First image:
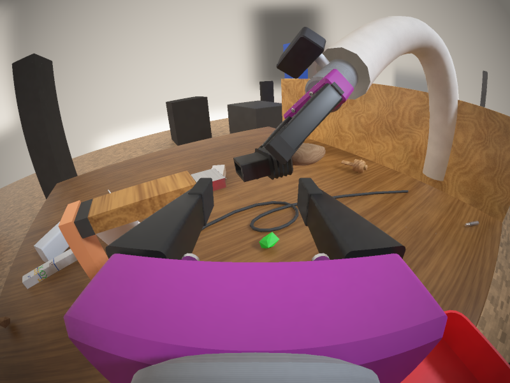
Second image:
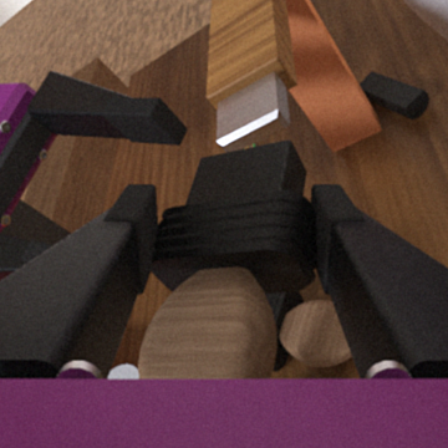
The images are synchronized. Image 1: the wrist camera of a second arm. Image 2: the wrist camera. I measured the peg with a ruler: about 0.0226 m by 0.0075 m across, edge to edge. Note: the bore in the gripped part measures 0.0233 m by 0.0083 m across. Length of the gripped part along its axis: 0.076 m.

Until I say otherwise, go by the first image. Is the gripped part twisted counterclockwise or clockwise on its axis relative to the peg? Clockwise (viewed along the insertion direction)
Clockwise
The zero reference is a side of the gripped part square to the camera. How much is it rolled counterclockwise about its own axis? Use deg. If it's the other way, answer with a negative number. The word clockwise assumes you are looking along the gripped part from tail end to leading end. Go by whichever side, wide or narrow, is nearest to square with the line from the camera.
16
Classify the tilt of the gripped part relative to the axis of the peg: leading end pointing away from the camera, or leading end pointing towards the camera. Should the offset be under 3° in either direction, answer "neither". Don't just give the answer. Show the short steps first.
Leading end at [238, 169]
50 mm back along its center line: [295, 155]
If it were straight, that would be at [289, 155]
The difference has a component of 6.9 px towards the camera
At about 0.67 px/mm, that's 6.9 / 0.67 = 10.3 mm
Its tail end leans asin(10.3 / 50) = 12° that way, so its leading end points away from the camera
=> Away
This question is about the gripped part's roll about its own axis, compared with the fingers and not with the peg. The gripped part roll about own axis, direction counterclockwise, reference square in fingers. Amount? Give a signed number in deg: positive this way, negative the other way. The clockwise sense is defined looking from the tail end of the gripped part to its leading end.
26
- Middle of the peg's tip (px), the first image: [221, 176]
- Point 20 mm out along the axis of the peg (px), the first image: [244, 170]
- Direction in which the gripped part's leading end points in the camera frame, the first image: [-0.94, 0.26, -0.21]
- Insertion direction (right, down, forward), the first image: [-0.87, 0.28, -0.40]
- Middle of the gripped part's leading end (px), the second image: [252, 164]
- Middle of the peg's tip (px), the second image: [252, 136]
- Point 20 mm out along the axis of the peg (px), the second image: [254, 183]
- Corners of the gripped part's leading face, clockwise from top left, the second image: [199, 157], [290, 138], [308, 172], [220, 187]
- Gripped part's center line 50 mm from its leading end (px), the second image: [214, 321]
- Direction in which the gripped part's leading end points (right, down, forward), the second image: [0.20, -0.78, 0.59]
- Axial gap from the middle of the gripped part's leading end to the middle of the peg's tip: 14.7 mm
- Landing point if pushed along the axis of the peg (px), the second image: [251, 131]
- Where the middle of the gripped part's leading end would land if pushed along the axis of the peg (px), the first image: [220, 173]
